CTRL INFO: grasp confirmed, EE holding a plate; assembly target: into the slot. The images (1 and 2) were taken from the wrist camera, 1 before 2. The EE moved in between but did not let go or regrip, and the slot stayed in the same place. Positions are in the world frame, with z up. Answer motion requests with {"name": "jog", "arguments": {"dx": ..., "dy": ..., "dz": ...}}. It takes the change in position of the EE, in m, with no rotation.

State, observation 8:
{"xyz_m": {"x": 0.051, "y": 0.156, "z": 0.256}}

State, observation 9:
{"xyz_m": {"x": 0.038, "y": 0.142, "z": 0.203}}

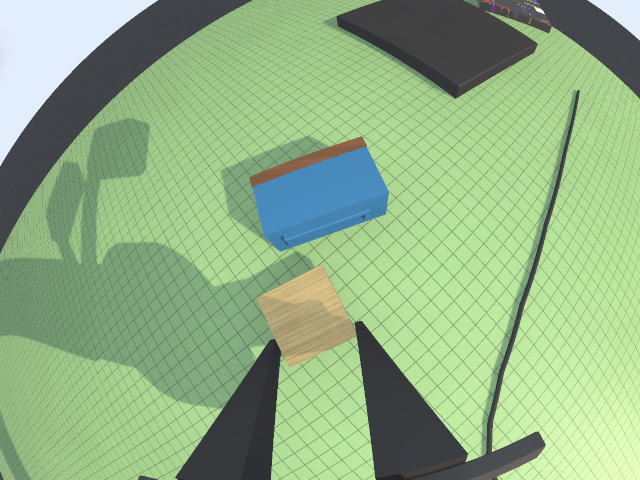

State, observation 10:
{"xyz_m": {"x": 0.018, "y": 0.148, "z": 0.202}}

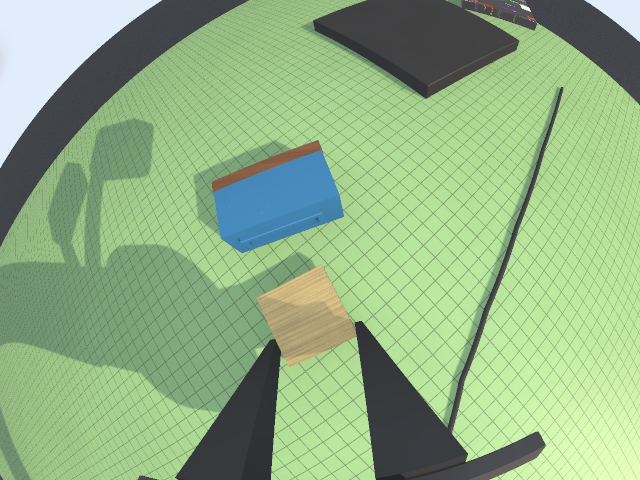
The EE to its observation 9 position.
{"name": "jog", "arguments": {"dx": 0.020, "dy": -0.006, "dz": 0.001}}

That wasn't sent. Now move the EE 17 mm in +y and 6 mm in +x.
{"name": "jog", "arguments": {"dx": 0.006, "dy": 0.017, "dz": 0.000}}
